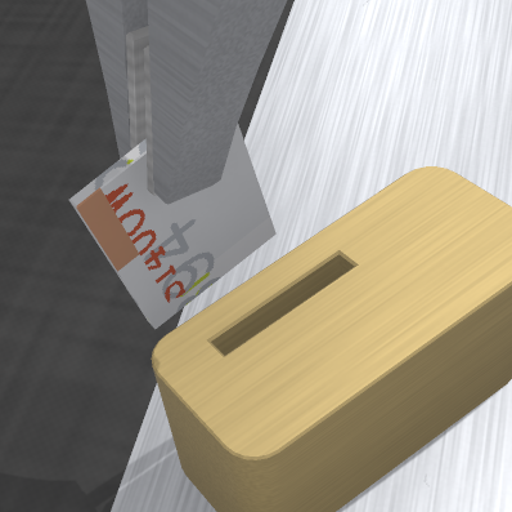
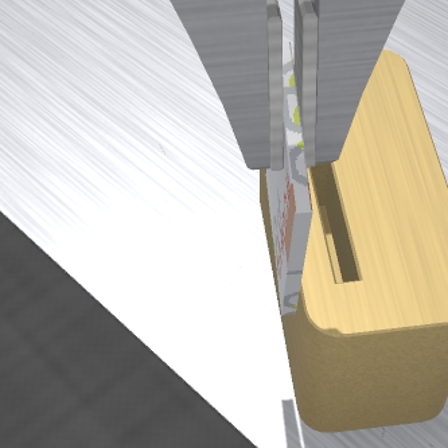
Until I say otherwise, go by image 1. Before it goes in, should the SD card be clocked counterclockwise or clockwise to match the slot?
counterclockwise

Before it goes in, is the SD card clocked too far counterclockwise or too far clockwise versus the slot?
clockwise

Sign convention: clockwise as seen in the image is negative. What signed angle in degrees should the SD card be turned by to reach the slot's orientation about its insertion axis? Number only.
2

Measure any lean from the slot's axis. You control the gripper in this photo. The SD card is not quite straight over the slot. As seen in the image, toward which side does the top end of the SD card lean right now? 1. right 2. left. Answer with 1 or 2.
2

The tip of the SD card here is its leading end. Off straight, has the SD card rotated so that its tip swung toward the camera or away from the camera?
Away from the camera

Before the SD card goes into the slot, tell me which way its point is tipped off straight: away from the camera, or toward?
Away

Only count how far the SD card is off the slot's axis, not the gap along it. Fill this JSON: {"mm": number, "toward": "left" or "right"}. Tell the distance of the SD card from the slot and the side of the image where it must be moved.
{"mm": 10, "toward": "right"}

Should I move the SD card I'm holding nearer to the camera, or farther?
I should move it nearer.

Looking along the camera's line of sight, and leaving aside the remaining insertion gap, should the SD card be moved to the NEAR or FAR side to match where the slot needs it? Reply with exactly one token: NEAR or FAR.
NEAR

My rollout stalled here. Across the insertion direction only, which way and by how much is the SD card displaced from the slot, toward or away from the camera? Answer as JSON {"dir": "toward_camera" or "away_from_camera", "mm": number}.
{"dir": "away_from_camera", "mm": 4}
